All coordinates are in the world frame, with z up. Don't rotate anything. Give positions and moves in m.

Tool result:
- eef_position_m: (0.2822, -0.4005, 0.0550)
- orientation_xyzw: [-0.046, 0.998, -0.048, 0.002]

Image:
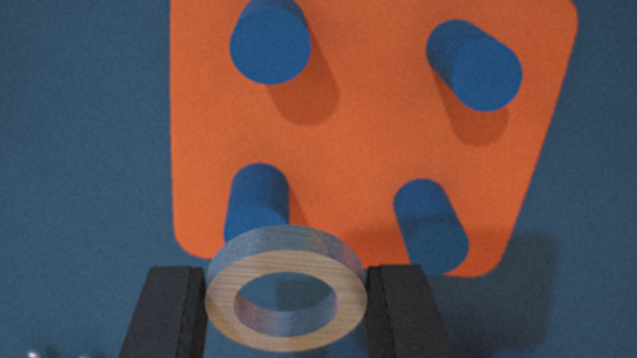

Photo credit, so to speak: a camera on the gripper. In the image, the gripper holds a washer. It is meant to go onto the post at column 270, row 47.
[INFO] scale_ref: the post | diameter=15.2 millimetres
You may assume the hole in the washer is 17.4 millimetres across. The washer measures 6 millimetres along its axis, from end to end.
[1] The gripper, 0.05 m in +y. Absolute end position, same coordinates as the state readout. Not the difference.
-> (0.2822, -0.3505, 0.0550)
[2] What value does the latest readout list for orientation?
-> [-0.046, 0.998, -0.048, 0.002]
